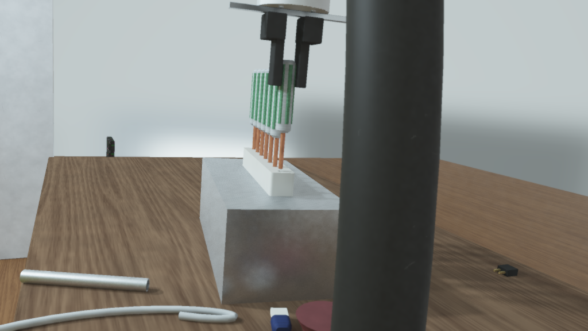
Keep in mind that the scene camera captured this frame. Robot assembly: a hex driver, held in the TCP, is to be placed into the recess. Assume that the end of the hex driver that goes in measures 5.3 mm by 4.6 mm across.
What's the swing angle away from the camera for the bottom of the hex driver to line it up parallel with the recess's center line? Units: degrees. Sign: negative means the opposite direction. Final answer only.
1
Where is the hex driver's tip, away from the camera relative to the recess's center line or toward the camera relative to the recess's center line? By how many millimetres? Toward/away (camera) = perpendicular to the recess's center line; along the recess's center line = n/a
Unclear from this view: probably between 14 mm toward and 12 mm away. I'd look again from closer, or from another side.
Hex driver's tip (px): (280, 168)
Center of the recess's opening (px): (280, 171)
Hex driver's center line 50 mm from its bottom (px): (283, 124)
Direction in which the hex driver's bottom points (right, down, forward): [-0.08, 0.99, 0.15]
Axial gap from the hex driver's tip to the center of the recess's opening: 3 mm
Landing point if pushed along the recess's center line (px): (280, 171)
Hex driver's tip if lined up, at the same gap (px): (280, 168)
